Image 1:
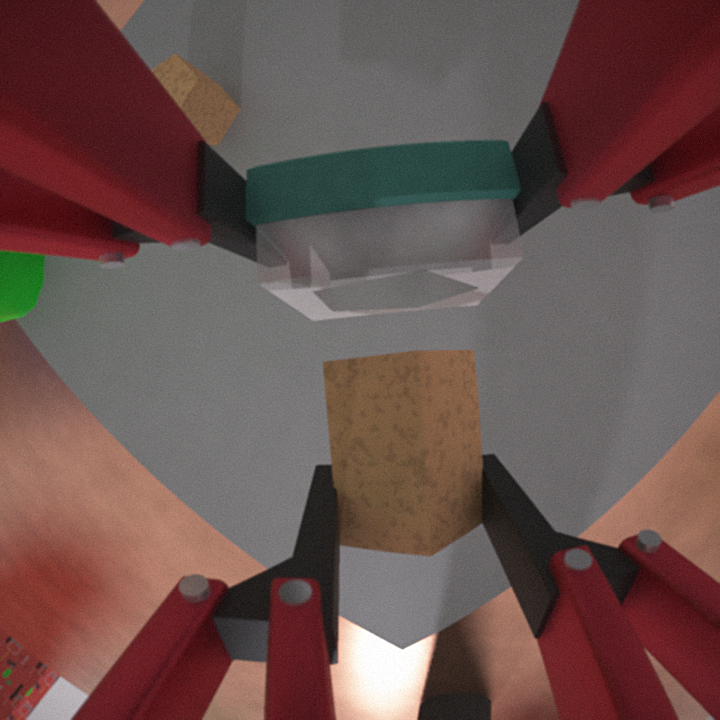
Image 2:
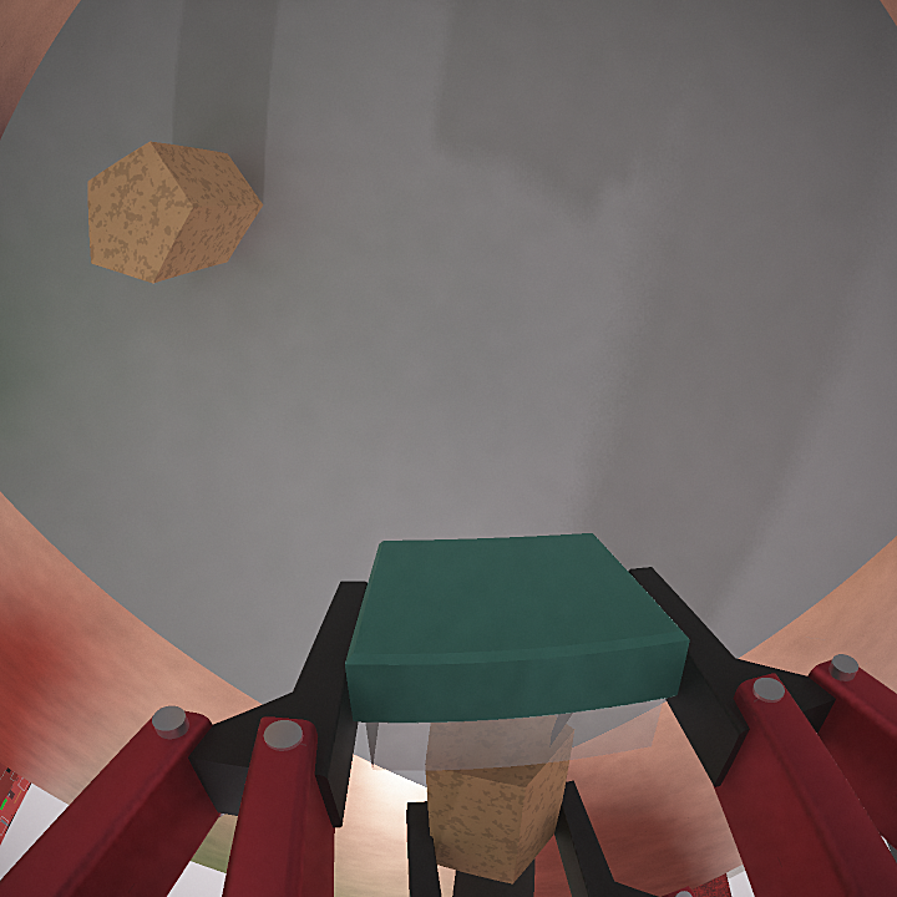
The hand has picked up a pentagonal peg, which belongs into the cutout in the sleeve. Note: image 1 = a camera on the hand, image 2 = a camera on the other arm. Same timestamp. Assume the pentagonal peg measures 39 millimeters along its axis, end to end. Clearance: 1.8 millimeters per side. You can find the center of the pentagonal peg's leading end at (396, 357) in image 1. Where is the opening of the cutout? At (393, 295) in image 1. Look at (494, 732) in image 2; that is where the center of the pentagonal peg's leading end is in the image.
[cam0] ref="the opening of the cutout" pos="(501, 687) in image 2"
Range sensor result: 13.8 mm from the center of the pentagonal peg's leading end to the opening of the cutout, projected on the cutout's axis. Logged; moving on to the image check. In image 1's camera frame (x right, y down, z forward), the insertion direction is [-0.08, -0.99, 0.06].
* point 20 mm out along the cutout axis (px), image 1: (401, 385)
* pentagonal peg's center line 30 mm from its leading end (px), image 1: (406, 489)
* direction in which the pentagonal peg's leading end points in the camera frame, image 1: [-0.08, -0.99, 0.06]
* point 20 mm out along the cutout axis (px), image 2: (497, 755)
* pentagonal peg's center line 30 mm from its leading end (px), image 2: (490, 814)
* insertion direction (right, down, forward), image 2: [-0.02, -0.99, -0.17]
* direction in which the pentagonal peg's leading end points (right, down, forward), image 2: [-0.02, -0.99, -0.17]
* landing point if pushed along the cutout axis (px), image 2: (496, 683)
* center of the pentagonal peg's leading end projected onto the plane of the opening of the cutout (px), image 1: (390, 296)
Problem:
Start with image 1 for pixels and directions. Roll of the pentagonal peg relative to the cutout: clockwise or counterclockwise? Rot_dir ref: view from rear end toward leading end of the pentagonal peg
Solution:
counterclockwise
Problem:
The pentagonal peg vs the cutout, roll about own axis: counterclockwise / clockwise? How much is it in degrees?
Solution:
counterclockwise, 5°
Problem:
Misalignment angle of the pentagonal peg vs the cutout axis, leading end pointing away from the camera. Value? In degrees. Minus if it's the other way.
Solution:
0
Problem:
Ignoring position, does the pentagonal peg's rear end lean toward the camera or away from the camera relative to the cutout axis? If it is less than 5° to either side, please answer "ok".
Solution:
ok
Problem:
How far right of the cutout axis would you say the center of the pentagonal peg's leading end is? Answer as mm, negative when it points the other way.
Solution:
-0.7
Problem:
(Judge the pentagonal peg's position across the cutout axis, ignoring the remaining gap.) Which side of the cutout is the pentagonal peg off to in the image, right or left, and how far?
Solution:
Left, 0.7 mm
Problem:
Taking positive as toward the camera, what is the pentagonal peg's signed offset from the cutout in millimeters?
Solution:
-1.3 mm
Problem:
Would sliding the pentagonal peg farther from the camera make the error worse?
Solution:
Yes
